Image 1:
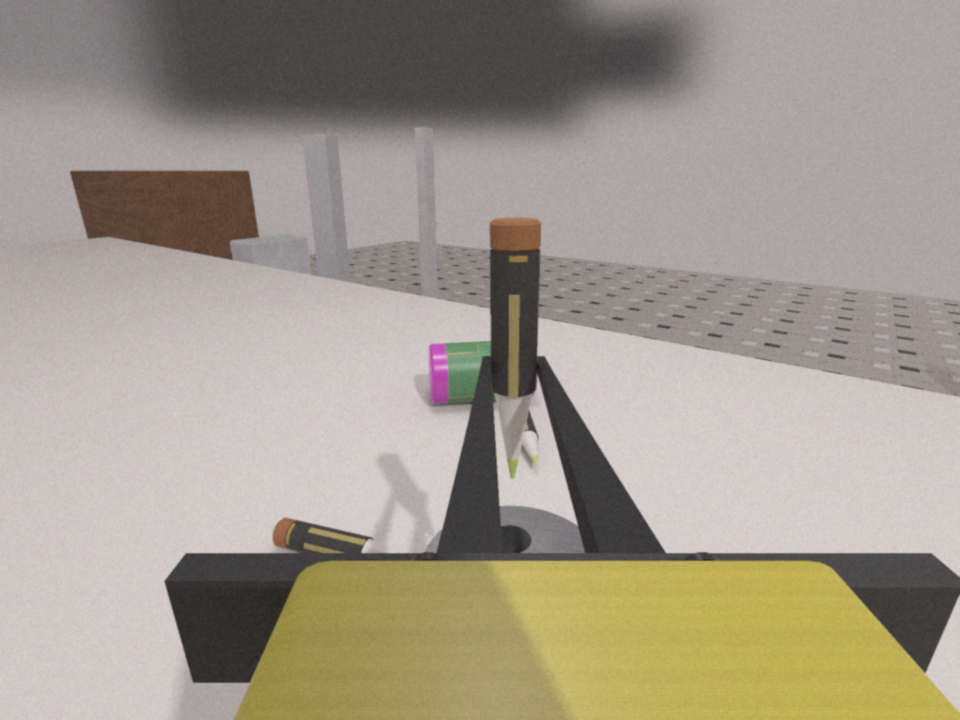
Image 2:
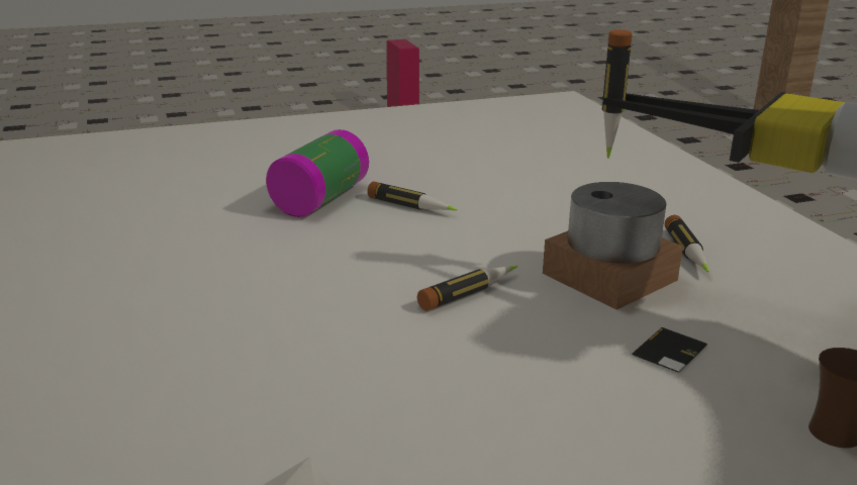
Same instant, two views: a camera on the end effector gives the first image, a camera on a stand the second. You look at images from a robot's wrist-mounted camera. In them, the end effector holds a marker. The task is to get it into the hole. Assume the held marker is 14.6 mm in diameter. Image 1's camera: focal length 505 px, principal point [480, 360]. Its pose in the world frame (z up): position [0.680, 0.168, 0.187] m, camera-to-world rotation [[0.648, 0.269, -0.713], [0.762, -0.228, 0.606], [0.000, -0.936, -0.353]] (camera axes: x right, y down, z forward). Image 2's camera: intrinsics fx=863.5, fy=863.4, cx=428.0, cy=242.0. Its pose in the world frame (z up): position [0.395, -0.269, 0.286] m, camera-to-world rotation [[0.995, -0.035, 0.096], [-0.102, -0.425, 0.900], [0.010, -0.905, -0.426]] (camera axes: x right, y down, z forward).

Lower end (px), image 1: [512, 477]
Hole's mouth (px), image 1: [510, 539]
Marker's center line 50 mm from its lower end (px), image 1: [514, 338]
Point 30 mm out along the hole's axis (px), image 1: [511, 468]
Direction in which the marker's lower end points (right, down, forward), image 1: [0.01, 0.94, 0.35]
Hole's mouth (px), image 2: [601, 194]
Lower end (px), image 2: [608, 158]
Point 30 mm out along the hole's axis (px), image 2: [606, 153]
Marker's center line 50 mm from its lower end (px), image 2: [615, 86]
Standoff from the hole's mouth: 27.4 mm
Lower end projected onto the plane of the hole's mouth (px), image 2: [604, 195]
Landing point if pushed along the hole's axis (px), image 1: [510, 542]
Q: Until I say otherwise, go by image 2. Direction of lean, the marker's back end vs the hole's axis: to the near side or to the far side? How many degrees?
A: Near side, 1 degree
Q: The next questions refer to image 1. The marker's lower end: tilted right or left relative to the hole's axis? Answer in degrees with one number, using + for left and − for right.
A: -1
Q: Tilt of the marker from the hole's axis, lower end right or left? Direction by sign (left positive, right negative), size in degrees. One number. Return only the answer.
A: -1
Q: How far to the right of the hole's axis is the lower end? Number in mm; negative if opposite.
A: 0.3
